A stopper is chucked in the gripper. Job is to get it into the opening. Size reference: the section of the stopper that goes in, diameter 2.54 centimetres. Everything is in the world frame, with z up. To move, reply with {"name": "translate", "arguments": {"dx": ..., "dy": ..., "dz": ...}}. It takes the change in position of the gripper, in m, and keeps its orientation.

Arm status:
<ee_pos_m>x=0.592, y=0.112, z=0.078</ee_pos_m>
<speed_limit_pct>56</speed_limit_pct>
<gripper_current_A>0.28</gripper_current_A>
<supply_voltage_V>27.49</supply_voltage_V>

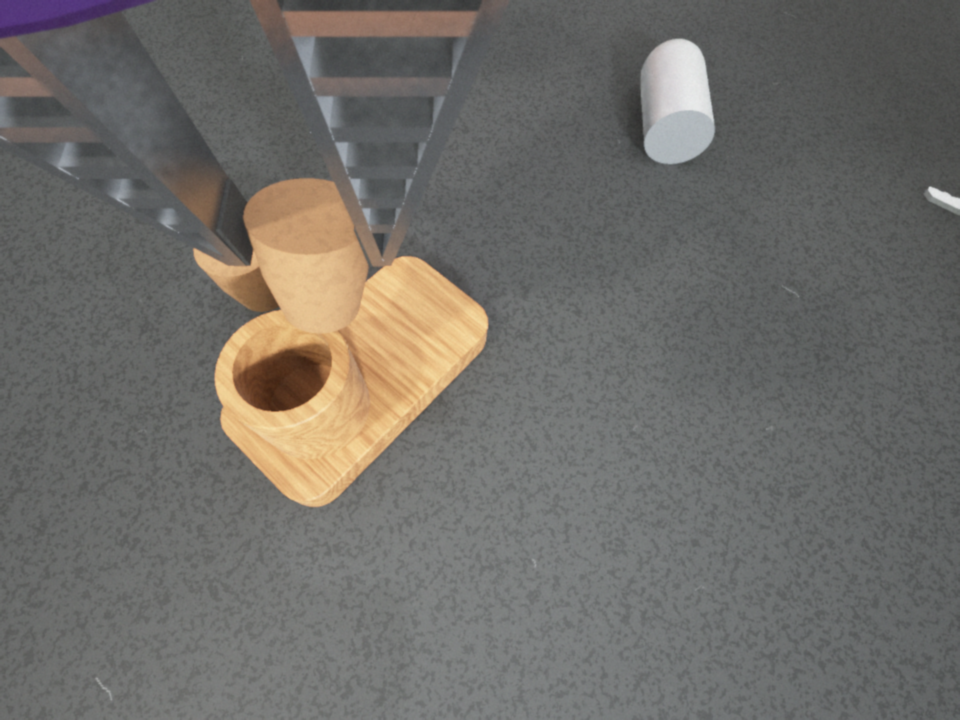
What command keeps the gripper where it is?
{"name": "translate", "arguments": {"dx": 0.000, "dy": 0.000, "dz": 0.000}}
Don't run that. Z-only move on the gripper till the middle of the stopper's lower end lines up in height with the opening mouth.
{"name": "translate", "arguments": {"dx": 0.000, "dy": 0.000, "dz": -0.006}}
